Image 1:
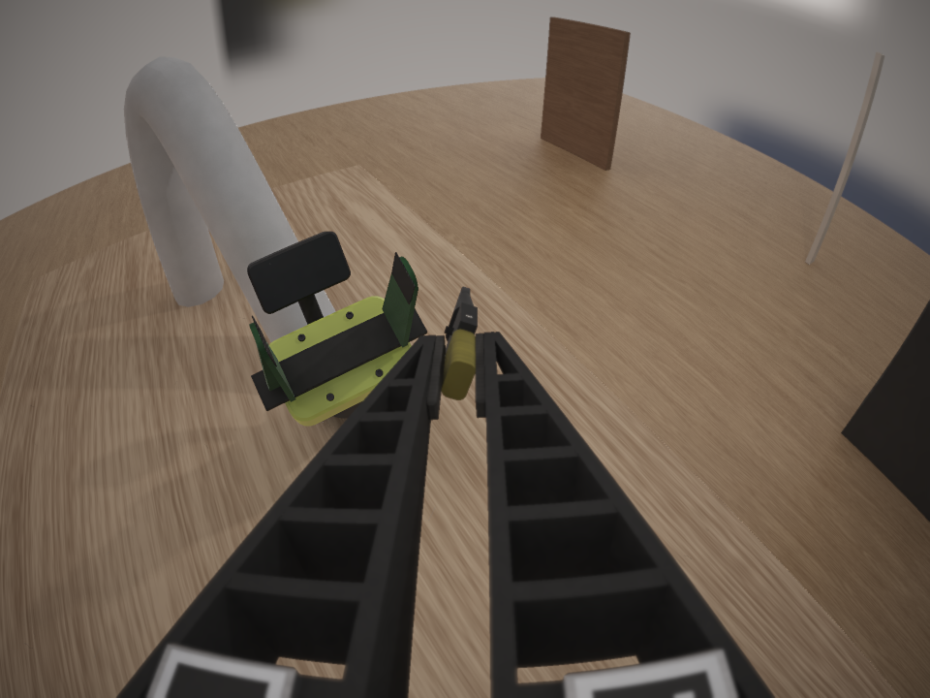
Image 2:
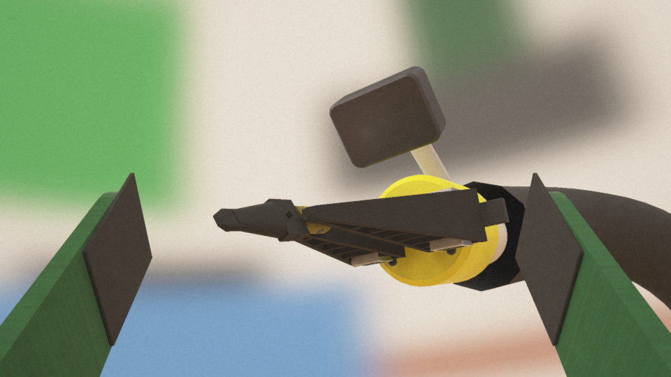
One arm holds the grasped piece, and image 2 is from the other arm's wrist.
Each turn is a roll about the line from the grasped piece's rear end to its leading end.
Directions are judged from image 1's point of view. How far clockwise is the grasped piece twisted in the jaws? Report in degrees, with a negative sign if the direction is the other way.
22.4
